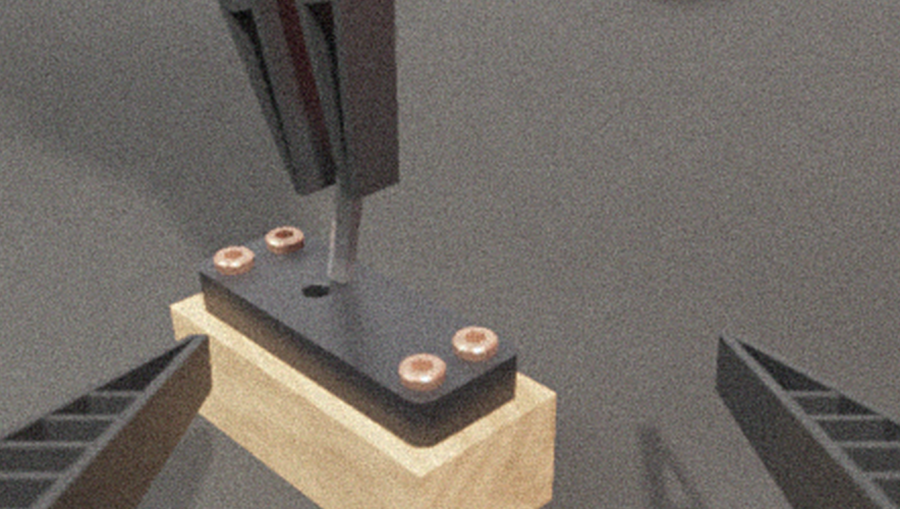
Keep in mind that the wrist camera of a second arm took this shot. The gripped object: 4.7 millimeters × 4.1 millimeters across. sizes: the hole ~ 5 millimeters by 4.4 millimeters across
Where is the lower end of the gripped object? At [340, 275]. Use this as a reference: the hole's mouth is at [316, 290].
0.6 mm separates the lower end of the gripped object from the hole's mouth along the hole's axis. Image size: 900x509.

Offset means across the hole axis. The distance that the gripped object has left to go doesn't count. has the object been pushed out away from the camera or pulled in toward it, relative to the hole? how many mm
pushed out away from the camera, 3.3 mm
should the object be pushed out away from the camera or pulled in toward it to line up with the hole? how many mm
pulled in toward the camera, 3.3 mm
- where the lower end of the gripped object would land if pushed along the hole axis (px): [340, 278]
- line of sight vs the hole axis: 61°
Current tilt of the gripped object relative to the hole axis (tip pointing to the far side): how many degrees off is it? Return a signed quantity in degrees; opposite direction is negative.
12
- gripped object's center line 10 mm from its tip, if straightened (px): [336, 222]
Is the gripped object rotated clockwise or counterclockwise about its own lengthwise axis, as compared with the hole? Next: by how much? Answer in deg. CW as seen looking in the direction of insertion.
Hard to tell from this view: somewhere between 10° clockwise and 25° counterclockwise. A closer look or another angle would help.
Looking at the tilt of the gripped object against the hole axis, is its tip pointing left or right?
left
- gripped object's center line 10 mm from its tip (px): [345, 228]
